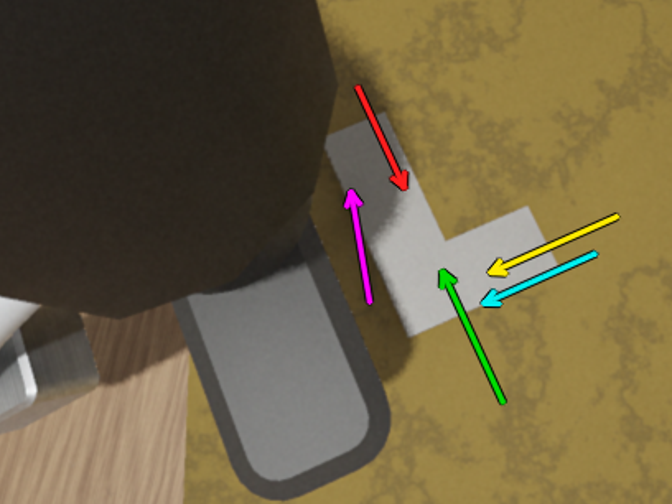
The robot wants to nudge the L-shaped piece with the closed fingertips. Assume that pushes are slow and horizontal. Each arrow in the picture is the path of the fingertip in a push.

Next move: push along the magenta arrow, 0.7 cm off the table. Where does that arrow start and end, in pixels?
From (369, 302) to (351, 192)

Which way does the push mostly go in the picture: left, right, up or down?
up

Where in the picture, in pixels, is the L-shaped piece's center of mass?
(426, 233)

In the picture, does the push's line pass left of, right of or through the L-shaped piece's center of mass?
Left of it

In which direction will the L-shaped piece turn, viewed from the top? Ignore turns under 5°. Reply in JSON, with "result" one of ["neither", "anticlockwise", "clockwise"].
{"result": "clockwise"}
